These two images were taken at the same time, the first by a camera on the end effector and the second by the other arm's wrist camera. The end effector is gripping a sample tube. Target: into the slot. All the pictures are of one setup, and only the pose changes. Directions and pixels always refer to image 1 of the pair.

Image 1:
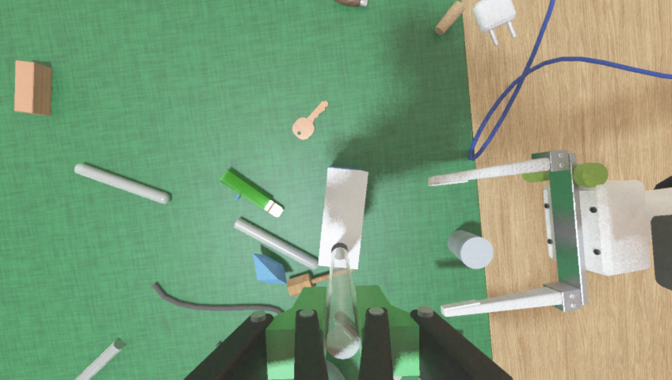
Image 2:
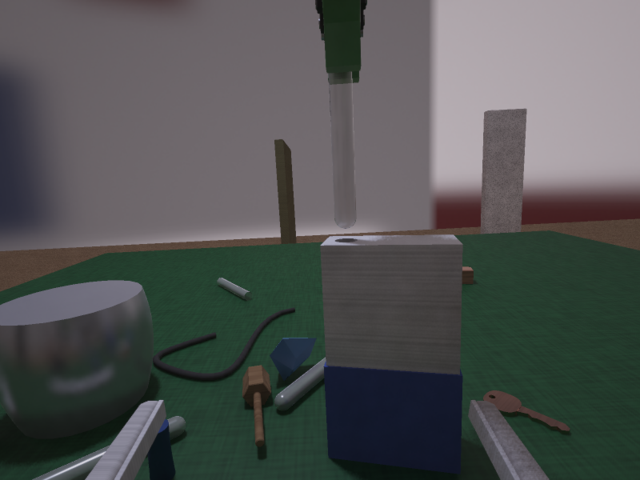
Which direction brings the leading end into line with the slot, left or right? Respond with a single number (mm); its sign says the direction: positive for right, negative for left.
0

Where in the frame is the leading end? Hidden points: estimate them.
(339, 254)

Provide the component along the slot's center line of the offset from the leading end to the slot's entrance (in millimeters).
6 mm

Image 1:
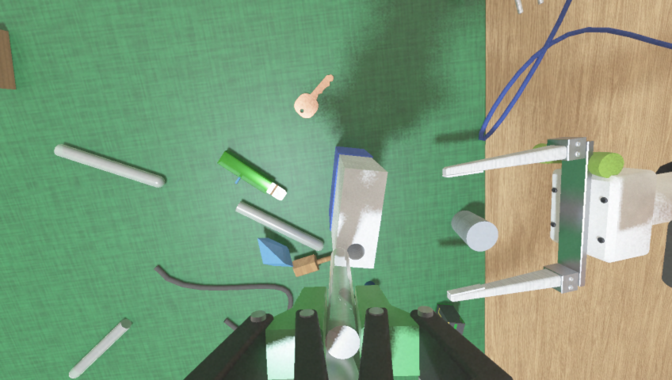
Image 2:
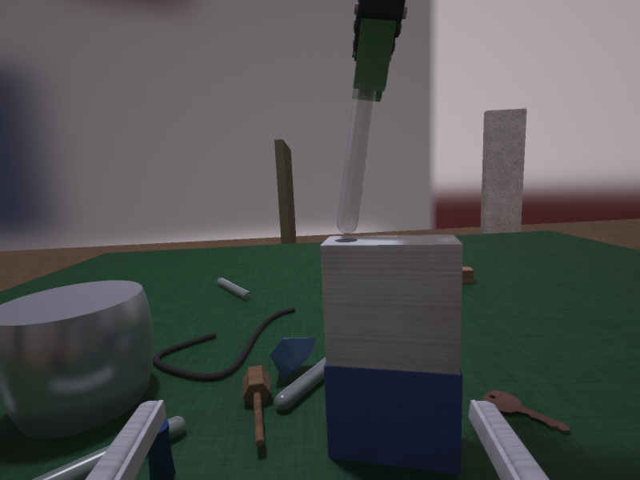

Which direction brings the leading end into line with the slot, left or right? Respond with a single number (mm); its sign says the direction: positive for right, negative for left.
+11

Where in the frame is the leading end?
(339, 254)

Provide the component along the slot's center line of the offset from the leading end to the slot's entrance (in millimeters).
2 mm

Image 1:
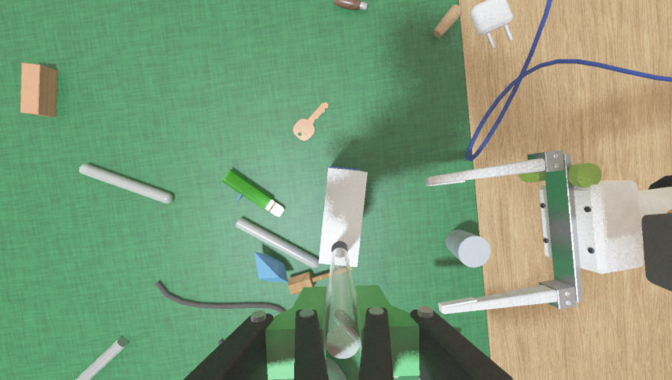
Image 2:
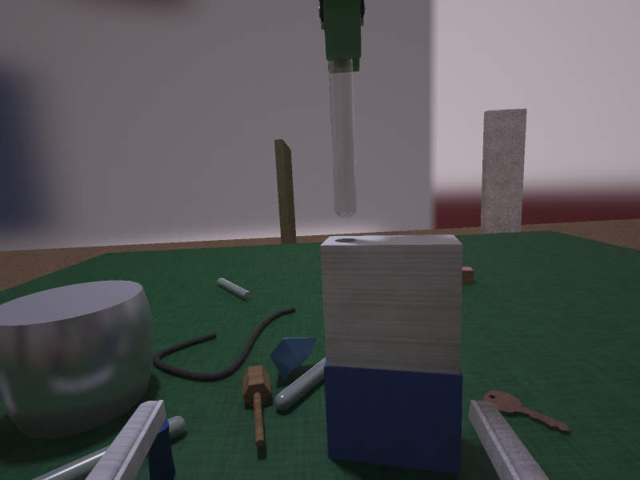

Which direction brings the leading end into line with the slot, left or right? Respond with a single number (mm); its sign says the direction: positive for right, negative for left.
0

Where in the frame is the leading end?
(339, 254)

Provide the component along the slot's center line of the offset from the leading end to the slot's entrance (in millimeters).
12 mm
